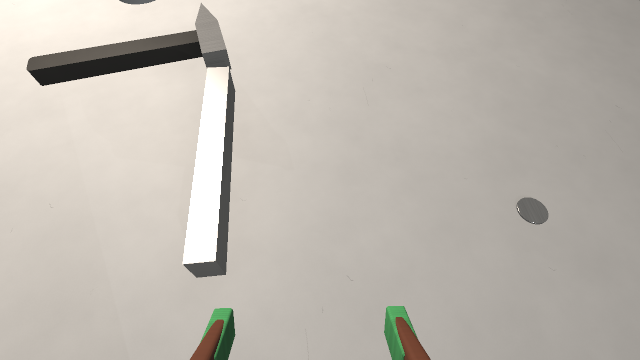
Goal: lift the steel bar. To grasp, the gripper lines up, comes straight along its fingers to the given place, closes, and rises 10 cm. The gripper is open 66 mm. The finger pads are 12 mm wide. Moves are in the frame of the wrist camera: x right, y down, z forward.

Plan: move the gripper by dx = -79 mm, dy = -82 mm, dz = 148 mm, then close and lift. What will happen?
It's held firmly, and lifts cleanly.
